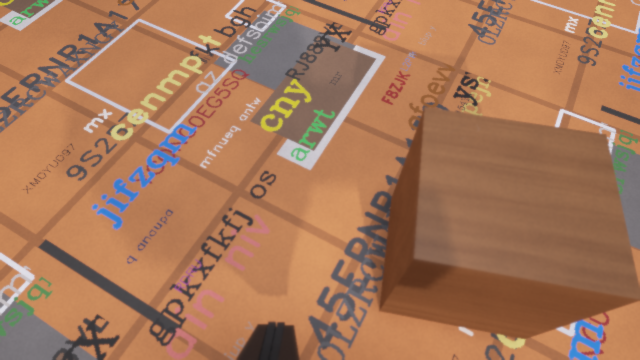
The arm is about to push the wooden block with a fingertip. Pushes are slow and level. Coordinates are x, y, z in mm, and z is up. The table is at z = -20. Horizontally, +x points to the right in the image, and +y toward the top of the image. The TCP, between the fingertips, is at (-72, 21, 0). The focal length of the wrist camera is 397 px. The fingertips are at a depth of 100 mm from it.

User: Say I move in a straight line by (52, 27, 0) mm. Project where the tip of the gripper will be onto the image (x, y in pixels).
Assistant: (463, 245)

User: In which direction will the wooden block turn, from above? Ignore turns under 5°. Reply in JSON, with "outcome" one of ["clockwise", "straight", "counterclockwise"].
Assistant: {"outcome": "counterclockwise"}
